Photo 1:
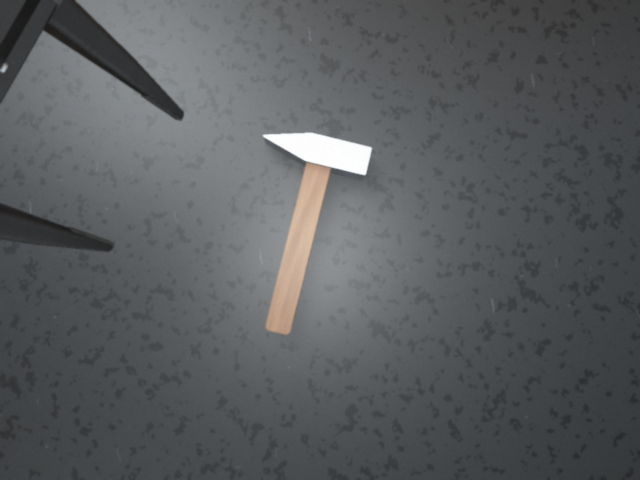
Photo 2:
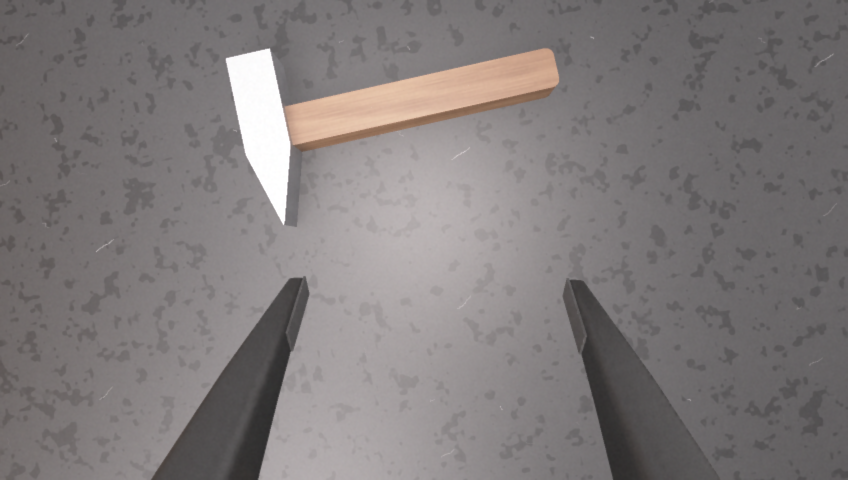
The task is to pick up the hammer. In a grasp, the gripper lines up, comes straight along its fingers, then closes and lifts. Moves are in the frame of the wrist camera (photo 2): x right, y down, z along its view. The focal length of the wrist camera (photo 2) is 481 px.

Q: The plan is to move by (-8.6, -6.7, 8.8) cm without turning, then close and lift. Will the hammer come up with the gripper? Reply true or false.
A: false
